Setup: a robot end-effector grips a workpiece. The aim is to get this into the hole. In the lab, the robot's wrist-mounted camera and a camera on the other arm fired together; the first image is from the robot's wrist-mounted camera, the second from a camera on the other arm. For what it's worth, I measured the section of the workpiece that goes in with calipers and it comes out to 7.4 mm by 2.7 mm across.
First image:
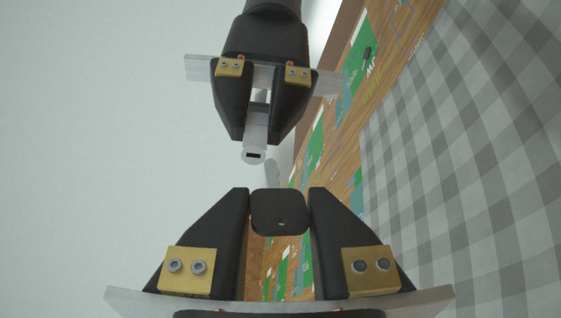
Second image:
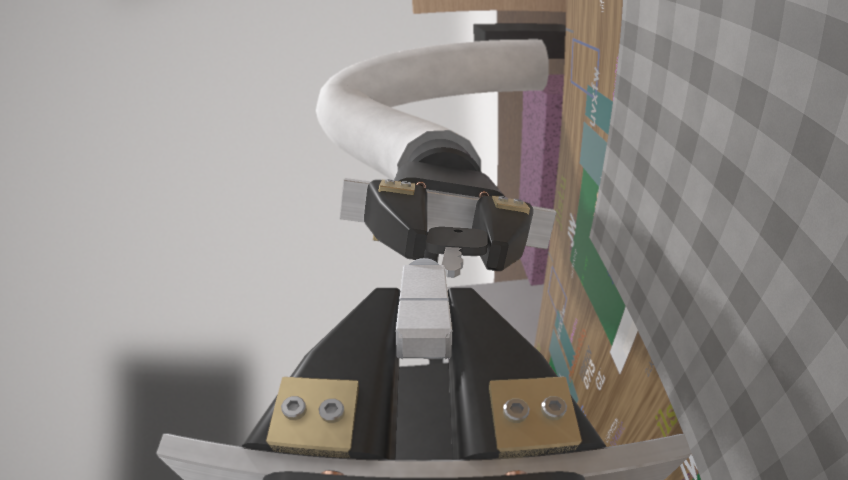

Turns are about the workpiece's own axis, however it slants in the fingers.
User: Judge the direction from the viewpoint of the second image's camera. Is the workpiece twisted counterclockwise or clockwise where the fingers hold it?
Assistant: counterclockwise
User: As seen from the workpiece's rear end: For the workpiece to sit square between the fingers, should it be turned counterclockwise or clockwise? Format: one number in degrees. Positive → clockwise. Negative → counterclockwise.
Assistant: -7
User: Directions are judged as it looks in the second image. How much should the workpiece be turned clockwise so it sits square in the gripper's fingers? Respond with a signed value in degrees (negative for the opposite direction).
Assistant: +7
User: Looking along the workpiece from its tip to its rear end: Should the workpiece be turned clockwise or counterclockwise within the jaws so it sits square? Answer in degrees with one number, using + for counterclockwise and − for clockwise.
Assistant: -7
